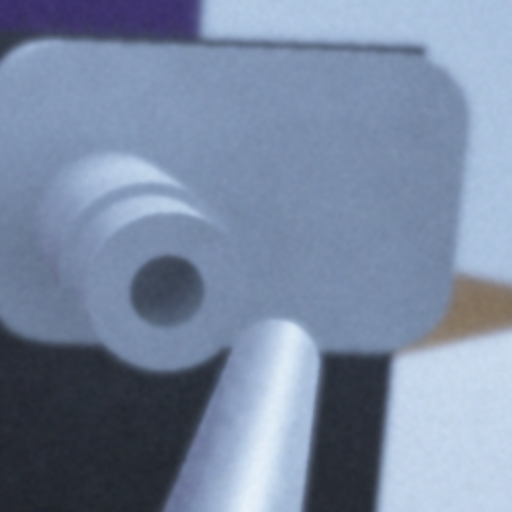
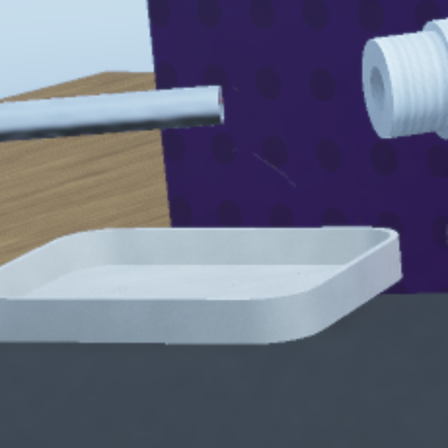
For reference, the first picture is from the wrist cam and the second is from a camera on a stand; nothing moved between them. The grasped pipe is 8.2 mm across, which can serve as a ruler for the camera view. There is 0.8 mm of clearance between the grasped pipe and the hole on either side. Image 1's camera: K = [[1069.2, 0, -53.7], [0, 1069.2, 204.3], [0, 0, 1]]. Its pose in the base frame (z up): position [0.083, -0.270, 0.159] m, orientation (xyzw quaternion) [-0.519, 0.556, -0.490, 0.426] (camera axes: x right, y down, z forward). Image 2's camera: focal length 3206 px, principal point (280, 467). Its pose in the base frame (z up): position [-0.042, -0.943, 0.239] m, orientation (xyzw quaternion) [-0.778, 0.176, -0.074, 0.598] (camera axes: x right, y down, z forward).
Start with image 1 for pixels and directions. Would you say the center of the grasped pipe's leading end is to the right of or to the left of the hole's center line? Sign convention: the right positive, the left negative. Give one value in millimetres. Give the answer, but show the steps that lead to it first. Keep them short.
Tip at (274, 360), hole at (167, 292)
Gap along the axis ≈ 35.4 mm
Pushed straight in, it lands at (191, 278)
Its miss has a component of 23.7 px to the right
Scale that way ≈ 7.67 px/mm
Offset = 23.7 / 7.67 = 3.1 mm
Answer: 3.1

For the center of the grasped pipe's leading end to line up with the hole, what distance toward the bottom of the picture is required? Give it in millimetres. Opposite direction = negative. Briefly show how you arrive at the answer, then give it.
Tip at (274, 360), hole at (167, 292)
Gap along the axis ≈ 35.4 mm
Pushed straight in, it lands at (191, 278)
Its miss has a component of 13.3 px toward the top of the picture
Scale that way ≈ 7.5 px/mm
Offset = 13.3 / 7.5 = 1.8 mm
Answer: 1.8

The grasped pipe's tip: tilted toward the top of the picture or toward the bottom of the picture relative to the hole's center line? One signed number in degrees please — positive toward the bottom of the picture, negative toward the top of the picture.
1

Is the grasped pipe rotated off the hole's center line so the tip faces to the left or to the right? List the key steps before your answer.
Tip at (274, 360)
30 mm back along its center line: (244, 473)
If it were straight, that would be at (407, 489)
The difference has a component of 152.7 px to the left
At about 14.14 px/mm, that's 152.7 / 14.14 = 10.8 mm
Its rear end leans asin(10.8 / 30) = 21° that way, so its tip points to the right
Answer: right
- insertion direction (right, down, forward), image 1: [0.00, -0.16, 0.99]
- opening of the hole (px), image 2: (377, 88)
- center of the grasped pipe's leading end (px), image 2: (221, 104)
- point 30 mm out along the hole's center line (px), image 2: (242, 108)
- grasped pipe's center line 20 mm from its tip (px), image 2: (126, 112)
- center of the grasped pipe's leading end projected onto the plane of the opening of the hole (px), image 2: (381, 82)

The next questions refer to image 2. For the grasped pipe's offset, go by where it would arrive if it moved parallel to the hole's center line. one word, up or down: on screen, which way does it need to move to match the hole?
down

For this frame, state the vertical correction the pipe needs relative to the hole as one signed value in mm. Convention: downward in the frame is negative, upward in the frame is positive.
-1.4 mm

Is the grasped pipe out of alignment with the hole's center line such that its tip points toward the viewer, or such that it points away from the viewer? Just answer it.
toward

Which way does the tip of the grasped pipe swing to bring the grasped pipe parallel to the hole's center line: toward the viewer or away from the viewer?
away
